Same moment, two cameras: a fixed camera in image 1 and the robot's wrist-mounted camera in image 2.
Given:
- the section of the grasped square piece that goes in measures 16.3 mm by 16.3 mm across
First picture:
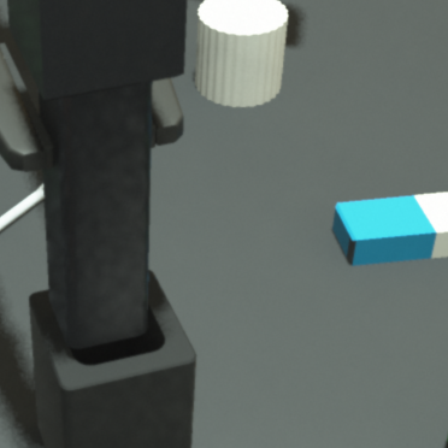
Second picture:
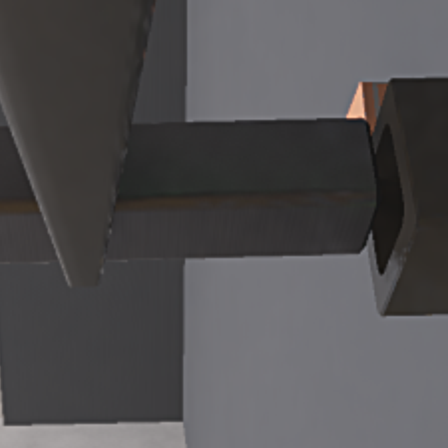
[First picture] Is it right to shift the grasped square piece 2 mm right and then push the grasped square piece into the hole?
Yes. It's already straight, so go ahead.
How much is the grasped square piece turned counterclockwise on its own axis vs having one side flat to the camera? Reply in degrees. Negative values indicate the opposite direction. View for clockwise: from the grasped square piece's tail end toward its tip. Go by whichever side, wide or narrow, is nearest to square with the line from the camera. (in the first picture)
17
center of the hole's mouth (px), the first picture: (109, 324)
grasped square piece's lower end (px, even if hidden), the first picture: (97, 315)
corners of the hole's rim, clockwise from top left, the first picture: (51, 302), (138, 283), (170, 348), (77, 369)
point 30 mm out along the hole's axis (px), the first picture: (107, 207)
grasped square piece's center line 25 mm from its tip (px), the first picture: (95, 218)
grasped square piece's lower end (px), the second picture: (366, 186)
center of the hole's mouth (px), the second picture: (383, 200)
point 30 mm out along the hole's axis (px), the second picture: (189, 204)
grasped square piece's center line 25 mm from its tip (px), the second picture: (204, 190)
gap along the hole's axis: 3 mm
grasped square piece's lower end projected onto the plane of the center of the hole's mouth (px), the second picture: (382, 186)
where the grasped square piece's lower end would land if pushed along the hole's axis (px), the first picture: (97, 324)
